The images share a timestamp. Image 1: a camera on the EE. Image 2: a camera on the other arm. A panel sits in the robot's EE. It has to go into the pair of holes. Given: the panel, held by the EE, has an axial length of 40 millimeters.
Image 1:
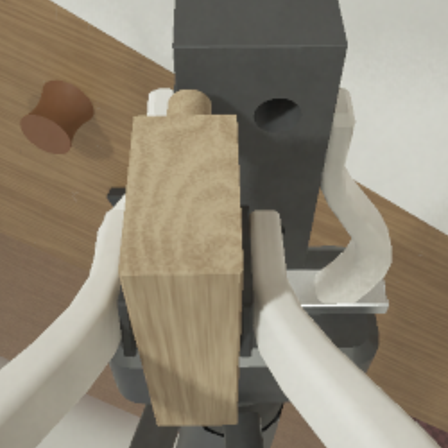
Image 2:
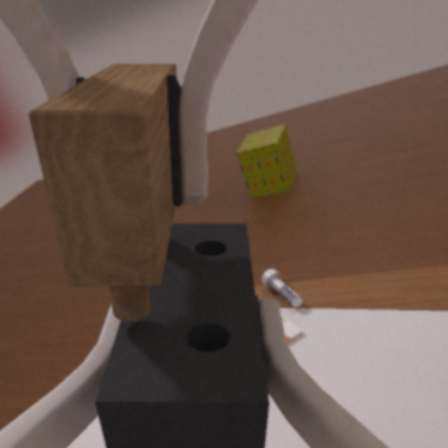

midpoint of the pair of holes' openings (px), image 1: [271, 180]
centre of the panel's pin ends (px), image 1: [193, 172]
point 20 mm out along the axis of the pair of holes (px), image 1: [278, 263]
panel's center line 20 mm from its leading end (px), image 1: [192, 258]
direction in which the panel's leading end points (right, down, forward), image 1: [-0.01, -0.78, 0.62]
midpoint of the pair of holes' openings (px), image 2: [209, 285]
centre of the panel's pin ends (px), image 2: [144, 266]
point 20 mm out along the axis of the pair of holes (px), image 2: [208, 204]
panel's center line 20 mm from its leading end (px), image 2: [135, 185]
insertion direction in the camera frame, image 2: [0.00, 0.82, 0.57]
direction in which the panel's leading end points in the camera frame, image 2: [0.00, 0.82, 0.57]
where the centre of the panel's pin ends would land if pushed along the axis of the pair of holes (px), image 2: [145, 273]
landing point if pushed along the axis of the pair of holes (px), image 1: [193, 164]

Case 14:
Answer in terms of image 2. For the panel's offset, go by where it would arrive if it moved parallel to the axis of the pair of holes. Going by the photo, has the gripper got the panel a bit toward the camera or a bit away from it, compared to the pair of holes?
A bit away from the camera, 7.1 mm.

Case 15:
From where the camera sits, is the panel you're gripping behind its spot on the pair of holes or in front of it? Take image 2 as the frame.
Behind

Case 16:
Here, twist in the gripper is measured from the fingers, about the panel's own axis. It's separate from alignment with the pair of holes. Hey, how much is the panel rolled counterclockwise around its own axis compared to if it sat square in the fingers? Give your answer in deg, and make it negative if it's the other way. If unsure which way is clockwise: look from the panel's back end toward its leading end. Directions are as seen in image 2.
0

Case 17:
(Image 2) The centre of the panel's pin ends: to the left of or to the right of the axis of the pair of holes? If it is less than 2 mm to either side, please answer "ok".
left

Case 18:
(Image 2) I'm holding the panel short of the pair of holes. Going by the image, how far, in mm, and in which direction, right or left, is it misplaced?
15.0 mm, left
